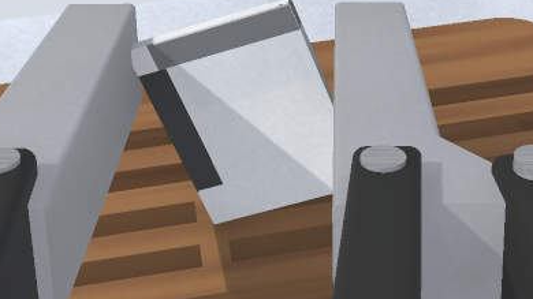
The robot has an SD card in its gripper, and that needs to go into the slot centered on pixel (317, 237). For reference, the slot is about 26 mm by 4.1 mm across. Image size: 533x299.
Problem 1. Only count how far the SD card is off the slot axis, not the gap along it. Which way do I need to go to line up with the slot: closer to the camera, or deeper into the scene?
Closer to the camera.

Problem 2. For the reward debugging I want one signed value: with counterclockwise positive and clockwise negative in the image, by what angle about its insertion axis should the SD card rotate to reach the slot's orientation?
11°

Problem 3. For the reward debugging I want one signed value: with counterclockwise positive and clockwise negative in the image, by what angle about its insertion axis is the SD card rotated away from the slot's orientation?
-11°

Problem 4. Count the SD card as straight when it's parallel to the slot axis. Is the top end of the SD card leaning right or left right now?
Left

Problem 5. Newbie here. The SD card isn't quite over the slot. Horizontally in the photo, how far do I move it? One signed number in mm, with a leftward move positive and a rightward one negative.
-3.8 mm

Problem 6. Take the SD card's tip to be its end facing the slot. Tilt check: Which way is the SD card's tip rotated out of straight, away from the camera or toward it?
The tip is rotated 12° toward the camera.

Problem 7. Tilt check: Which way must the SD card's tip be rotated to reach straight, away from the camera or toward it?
The tip must be rotated 12° away from the camera.

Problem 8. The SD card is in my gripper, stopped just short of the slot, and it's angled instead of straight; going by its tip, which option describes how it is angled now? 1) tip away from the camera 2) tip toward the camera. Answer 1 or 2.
2
